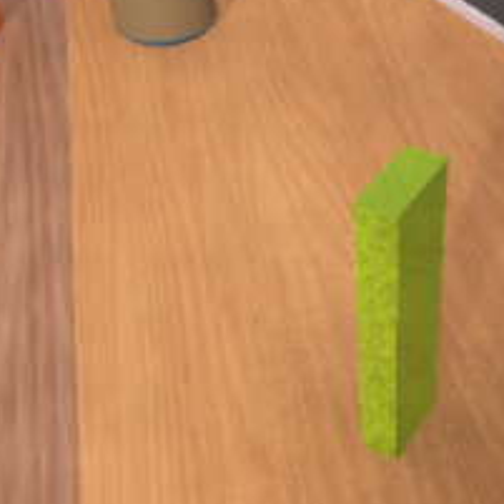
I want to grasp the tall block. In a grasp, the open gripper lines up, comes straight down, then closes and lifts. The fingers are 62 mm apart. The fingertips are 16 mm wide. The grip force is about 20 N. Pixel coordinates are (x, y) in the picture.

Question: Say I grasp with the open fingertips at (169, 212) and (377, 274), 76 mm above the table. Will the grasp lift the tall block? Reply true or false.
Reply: false
